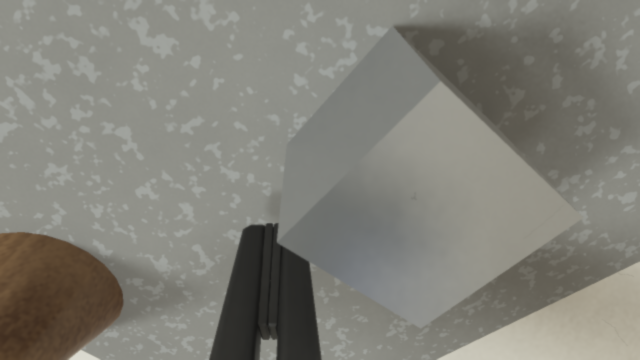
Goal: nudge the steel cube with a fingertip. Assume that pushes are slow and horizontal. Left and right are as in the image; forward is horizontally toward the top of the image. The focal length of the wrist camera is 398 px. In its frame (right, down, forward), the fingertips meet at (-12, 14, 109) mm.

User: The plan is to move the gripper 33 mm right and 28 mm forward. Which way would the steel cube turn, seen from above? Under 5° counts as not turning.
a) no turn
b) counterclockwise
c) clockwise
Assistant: c

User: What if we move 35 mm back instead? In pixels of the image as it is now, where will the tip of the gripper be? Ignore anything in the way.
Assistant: (281, 316)

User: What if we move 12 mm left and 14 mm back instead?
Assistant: (238, 269)

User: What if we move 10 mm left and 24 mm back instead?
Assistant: (247, 294)

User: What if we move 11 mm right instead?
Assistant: (314, 232)

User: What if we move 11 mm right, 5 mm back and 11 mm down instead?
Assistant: (316, 220)

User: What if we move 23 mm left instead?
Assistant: (189, 233)
